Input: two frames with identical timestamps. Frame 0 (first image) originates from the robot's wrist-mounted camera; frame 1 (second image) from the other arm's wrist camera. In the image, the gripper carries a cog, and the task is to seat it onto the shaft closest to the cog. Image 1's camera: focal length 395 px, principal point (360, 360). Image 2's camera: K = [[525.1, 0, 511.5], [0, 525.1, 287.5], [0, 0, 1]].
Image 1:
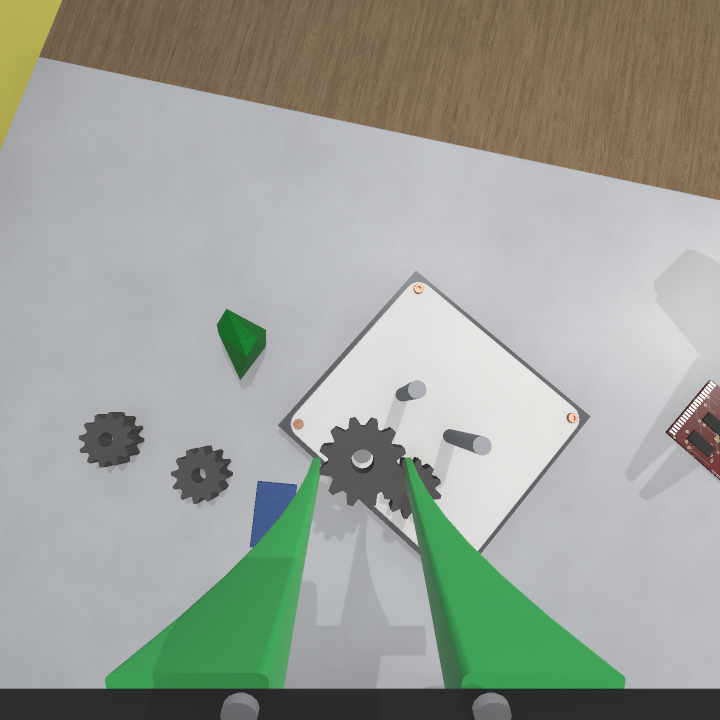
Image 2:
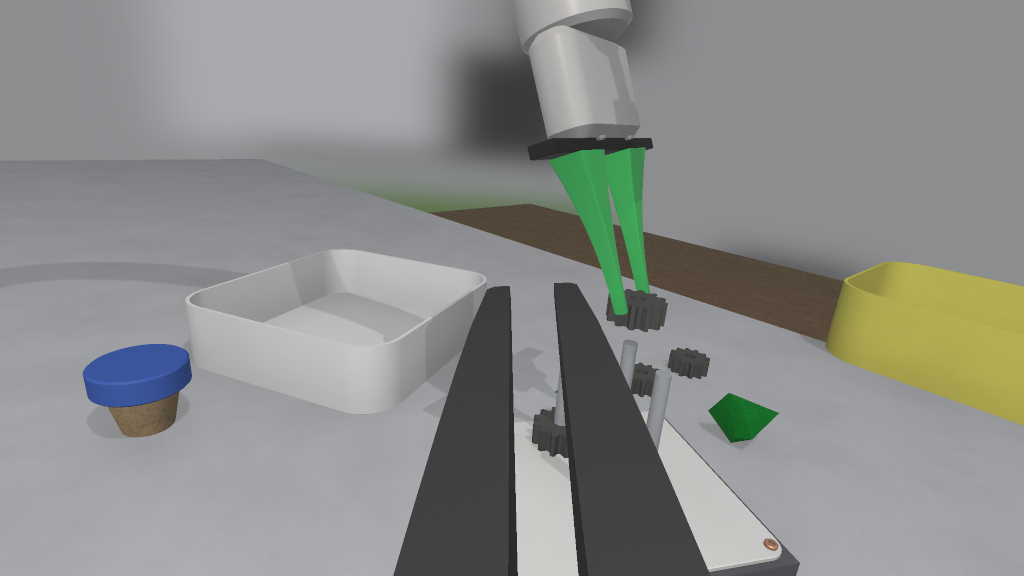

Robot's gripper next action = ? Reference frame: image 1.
It's lined up and straight, so guide it straight on.
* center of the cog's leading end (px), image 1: (362, 457)
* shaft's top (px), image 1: (362, 453)
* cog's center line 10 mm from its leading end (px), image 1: (362, 460)
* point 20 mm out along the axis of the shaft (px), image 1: (362, 460)
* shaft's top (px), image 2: (630, 342)
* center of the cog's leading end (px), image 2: (634, 320)
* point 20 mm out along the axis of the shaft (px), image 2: (636, 307)
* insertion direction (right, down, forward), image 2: [-0.07, 0.94, 0.32]
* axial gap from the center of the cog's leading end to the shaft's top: 13 mm
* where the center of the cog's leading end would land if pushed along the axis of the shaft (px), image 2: (630, 342)
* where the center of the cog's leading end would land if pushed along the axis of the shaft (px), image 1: (362, 453)
